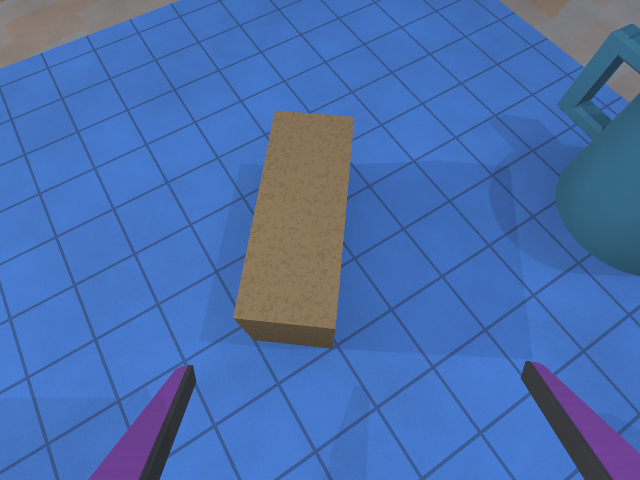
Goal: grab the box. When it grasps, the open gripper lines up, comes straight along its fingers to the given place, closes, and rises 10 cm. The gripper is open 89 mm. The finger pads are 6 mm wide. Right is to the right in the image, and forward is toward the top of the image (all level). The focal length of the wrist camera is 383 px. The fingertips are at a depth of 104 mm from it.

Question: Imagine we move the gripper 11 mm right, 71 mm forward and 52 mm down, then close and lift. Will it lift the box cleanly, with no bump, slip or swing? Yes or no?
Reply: No

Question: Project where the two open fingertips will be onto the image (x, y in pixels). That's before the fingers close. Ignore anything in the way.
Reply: [272, 225] and [460, 223]

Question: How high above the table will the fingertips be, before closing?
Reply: 22 mm

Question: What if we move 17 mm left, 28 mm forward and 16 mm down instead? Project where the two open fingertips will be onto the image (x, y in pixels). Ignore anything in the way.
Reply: [170, 290] and [431, 287]

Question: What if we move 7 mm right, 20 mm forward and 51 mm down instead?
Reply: [256, 333] and [471, 330]

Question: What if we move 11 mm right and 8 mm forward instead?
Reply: [237, 342] and [554, 339]

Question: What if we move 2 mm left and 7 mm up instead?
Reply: [177, 370] and [526, 366]

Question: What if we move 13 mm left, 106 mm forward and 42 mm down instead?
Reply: [223, 151] and [406, 149]

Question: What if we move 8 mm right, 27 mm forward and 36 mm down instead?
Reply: [253, 307] and [483, 304]

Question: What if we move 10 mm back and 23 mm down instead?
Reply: [212, 412] and [494, 409]
